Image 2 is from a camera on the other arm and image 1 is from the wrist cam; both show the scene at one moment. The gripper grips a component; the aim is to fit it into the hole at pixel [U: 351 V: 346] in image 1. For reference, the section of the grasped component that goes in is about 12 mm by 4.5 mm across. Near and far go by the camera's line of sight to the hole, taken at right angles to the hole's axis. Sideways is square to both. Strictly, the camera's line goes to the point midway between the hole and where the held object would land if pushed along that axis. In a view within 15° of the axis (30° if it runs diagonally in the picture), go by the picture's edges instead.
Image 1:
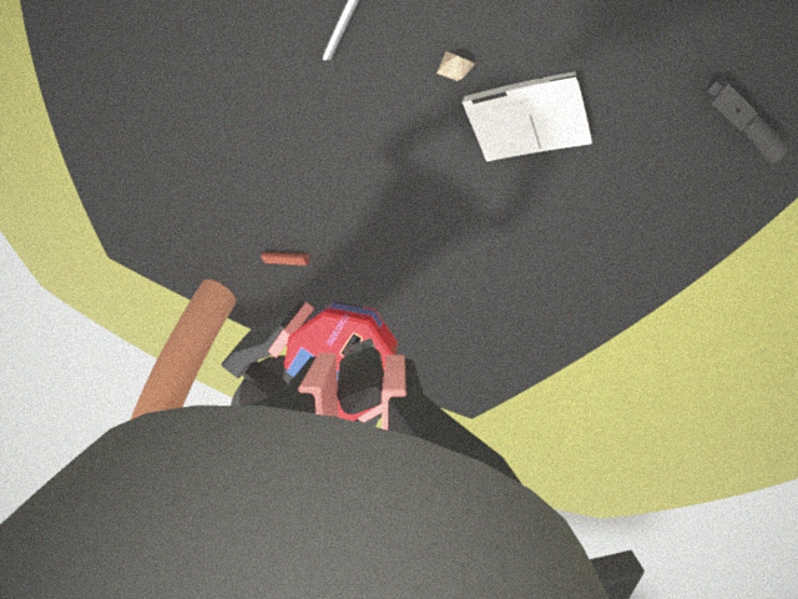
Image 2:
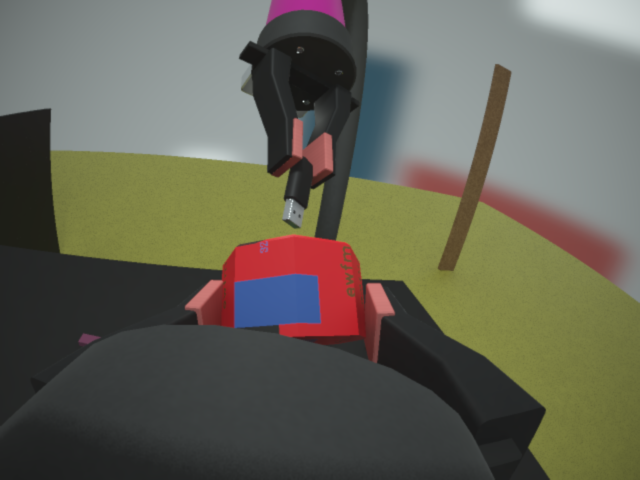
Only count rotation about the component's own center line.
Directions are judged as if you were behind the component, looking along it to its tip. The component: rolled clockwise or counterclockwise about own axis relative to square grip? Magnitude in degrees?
counterclockwise, 23°
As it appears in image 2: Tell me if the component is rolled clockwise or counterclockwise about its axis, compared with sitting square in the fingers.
clockwise
